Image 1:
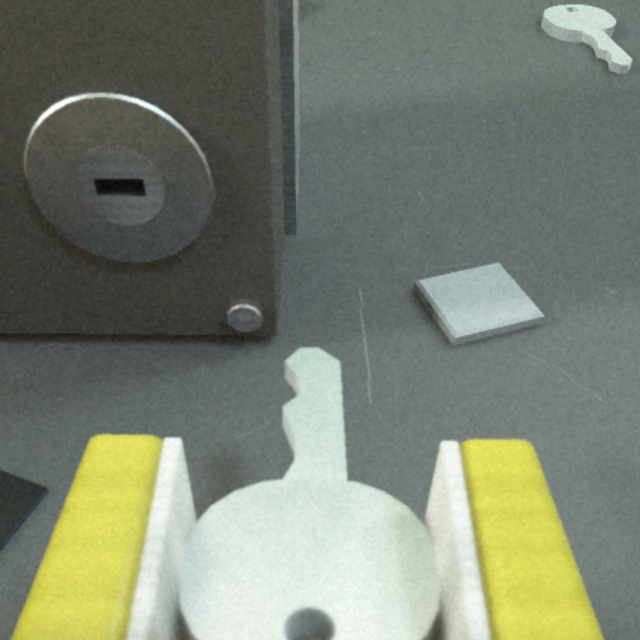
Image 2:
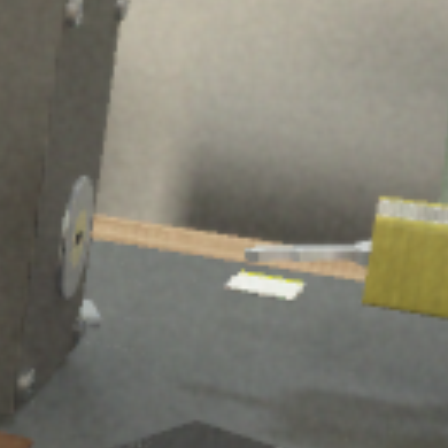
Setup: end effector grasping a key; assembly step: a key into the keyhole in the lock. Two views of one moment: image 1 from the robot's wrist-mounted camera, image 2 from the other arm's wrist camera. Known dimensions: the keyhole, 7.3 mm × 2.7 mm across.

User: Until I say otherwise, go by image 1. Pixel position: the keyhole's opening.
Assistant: (120, 187)

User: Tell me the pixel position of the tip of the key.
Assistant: (309, 356)

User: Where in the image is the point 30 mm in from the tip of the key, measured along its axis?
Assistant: (309, 540)

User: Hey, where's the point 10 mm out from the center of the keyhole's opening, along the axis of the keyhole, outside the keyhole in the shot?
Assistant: (106, 225)

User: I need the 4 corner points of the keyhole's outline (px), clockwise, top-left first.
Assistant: (93, 178), (143, 178), (146, 195), (97, 195)

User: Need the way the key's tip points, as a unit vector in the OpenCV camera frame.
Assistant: [0.00, -0.61, 0.79]

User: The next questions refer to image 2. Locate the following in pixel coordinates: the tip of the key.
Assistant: (245, 254)

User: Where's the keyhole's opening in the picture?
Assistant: (78, 238)

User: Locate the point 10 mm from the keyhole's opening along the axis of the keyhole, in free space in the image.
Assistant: (123, 246)

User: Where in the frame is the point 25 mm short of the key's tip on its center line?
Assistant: (361, 253)

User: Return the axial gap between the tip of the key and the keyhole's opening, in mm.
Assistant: 33 mm

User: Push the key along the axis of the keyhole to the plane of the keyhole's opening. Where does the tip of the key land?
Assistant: (102, 230)

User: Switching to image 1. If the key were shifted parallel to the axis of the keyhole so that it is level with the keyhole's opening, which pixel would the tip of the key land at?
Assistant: (312, 205)

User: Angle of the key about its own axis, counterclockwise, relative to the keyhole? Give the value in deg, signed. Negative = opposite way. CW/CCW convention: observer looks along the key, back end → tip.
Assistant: 0

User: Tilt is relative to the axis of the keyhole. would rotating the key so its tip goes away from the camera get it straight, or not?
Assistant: no

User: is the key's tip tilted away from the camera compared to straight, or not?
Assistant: yes

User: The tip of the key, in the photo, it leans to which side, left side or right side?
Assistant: right

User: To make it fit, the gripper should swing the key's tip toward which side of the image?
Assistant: Left
